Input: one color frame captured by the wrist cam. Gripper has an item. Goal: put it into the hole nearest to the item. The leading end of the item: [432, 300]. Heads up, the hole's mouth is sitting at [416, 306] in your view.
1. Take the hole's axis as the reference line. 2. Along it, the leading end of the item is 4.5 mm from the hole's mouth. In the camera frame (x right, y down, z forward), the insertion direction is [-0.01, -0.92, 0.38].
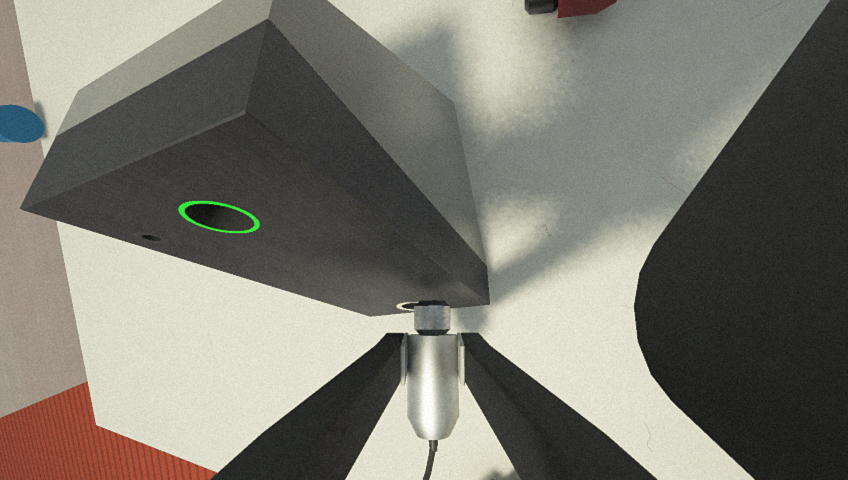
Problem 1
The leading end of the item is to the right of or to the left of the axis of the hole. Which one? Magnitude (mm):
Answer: 7.2 mm right
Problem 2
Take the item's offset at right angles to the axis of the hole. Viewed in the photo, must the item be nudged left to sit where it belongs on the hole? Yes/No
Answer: Yes
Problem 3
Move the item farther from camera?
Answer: Yes
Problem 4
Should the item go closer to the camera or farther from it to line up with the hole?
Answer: Farther
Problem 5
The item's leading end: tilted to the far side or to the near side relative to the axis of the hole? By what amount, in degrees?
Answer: 10 deg to the near side
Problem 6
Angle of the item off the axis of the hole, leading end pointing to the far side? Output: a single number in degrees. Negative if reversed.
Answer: -10
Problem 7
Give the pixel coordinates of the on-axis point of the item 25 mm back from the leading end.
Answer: [432, 362]
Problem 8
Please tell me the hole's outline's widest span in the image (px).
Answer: 31
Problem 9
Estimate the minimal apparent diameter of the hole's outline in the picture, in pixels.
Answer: 7
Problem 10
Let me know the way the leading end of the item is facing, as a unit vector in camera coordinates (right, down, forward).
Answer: [-0.01, -0.98, 0.21]
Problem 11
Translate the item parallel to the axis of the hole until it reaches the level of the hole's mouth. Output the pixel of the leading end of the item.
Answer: [431, 290]
